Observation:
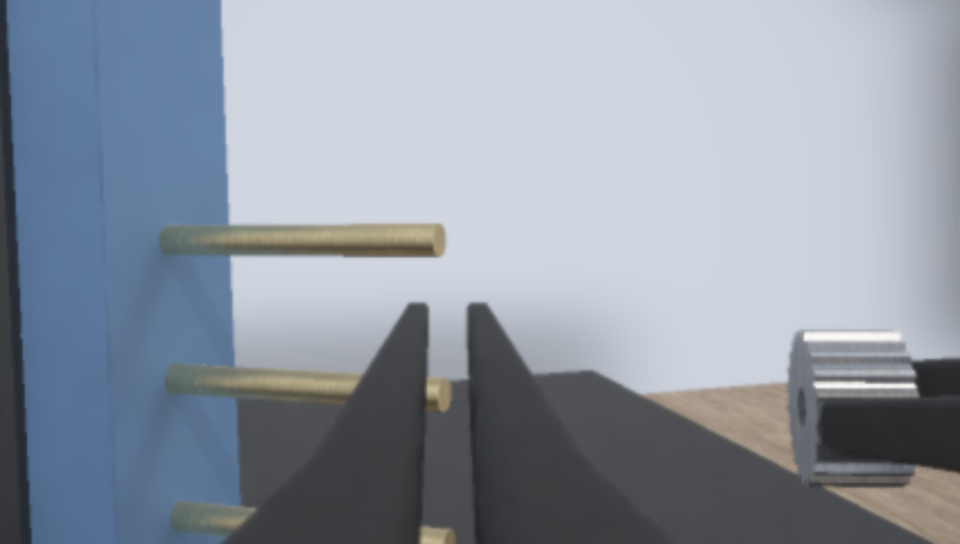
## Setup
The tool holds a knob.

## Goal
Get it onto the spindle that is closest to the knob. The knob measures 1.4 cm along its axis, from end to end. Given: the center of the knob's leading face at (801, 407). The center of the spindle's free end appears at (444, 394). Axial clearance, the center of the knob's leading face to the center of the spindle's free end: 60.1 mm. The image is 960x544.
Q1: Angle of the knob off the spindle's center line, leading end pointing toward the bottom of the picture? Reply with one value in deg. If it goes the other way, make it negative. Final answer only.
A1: 3.0

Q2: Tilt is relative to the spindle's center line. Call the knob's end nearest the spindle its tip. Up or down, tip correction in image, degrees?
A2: Up 3.0°

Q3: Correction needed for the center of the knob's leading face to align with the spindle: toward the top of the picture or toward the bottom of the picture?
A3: Down

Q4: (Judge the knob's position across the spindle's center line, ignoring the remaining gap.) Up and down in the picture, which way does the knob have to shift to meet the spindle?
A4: Down

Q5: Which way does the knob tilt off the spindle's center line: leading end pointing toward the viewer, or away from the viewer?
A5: Toward

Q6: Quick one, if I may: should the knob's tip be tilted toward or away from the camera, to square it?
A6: Away
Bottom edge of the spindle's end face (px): (443, 411)
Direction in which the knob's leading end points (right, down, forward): [-0.99, 0.01, 0.11]
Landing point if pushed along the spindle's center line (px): (444, 387)
